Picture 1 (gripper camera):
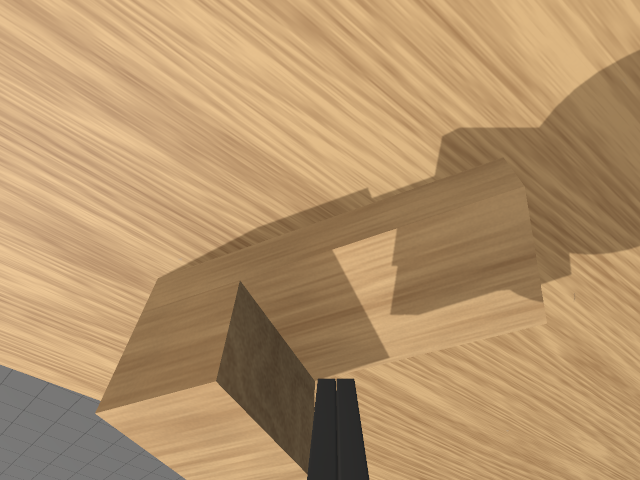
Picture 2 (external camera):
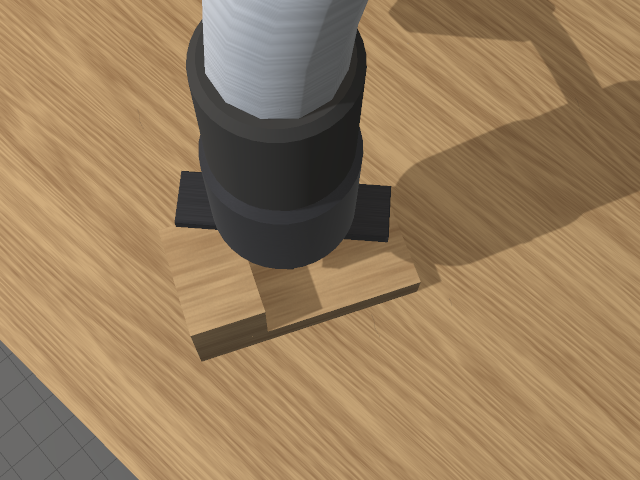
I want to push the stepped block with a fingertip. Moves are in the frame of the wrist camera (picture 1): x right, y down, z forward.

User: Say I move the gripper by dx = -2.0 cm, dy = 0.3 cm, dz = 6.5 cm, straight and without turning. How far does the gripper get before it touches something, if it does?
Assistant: About 1.8 cm

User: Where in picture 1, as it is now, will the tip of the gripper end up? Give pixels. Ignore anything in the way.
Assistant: (281, 350)

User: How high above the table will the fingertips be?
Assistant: -0.5 cm

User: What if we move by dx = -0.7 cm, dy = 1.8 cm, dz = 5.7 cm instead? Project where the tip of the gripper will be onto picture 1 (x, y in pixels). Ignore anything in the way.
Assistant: (311, 393)

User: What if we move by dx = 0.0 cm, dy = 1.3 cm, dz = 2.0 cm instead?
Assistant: (333, 418)

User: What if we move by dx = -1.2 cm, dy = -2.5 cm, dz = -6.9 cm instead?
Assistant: (243, 417)

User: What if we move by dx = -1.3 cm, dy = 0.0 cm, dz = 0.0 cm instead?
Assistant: (287, 401)

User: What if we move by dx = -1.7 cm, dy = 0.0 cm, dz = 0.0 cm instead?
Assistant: (268, 401)

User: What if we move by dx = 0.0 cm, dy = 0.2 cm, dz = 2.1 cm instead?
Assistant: (333, 381)
